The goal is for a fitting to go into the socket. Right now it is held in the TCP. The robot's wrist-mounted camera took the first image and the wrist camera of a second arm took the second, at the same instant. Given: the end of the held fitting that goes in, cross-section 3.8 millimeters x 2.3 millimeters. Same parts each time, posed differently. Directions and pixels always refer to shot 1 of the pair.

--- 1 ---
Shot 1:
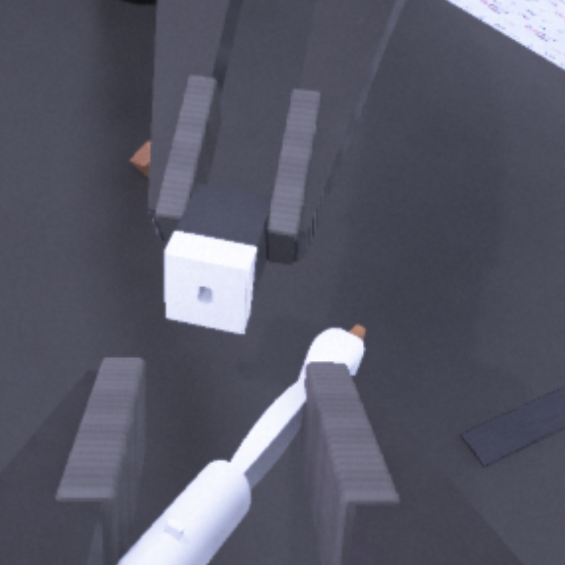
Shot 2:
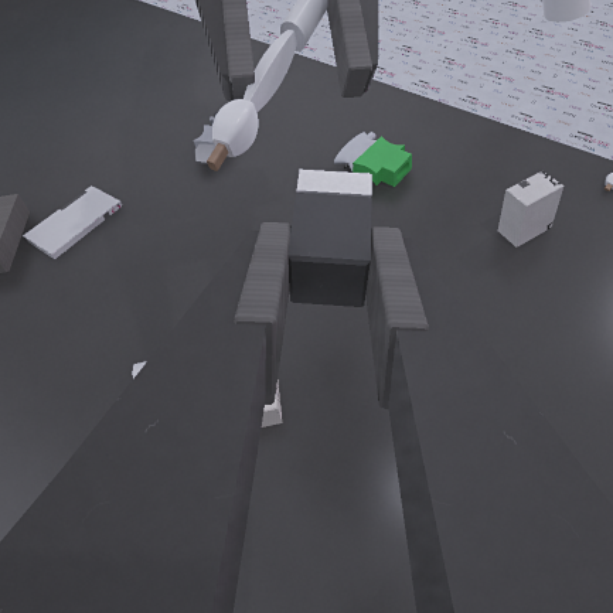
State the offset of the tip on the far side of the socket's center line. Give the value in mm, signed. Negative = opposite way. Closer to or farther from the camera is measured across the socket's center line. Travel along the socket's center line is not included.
-5.3
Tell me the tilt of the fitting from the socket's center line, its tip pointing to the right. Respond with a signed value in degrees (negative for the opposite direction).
19.4
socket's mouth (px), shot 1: [205, 295]

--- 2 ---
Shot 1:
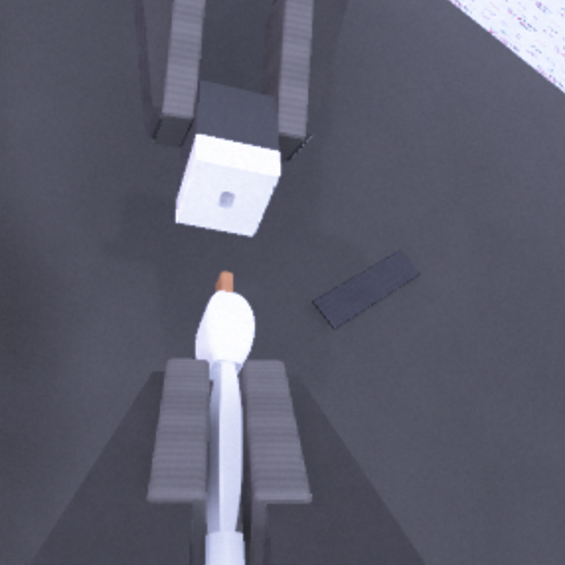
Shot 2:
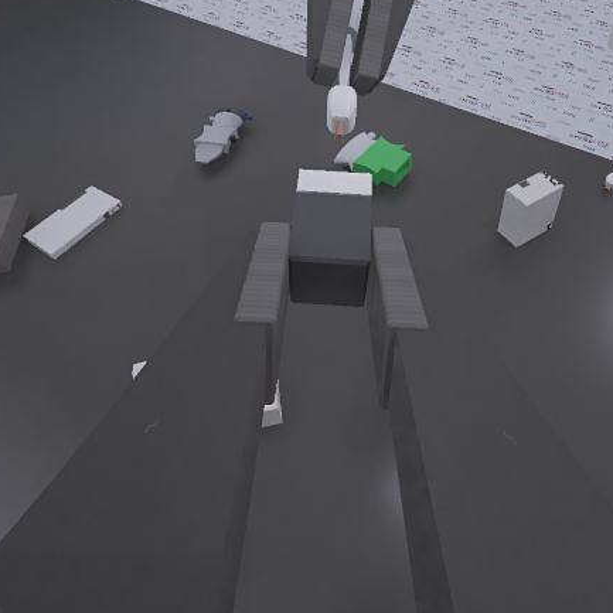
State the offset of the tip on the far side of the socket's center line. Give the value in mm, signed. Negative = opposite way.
0.0
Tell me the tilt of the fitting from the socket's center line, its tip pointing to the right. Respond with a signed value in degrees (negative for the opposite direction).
0.0
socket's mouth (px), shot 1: [226, 200]

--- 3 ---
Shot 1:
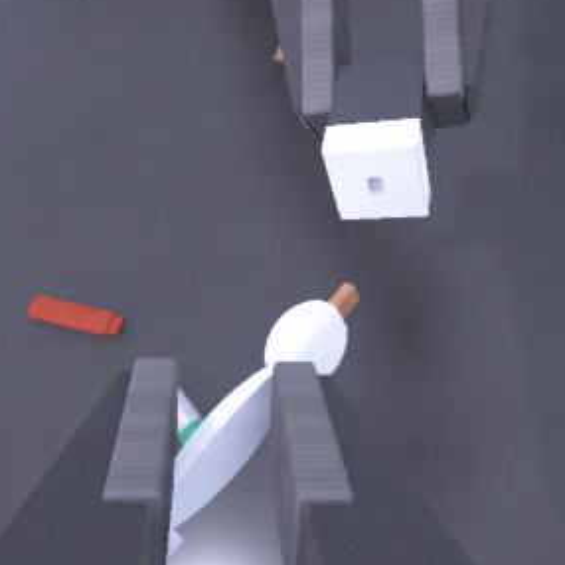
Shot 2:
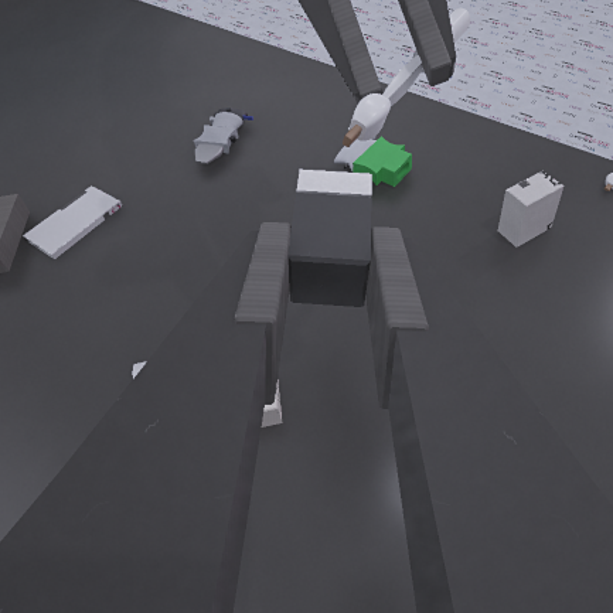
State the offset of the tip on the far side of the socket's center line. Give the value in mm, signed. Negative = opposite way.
2.9
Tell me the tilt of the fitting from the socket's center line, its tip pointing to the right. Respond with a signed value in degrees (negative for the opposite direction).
28.4
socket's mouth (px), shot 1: [376, 185]
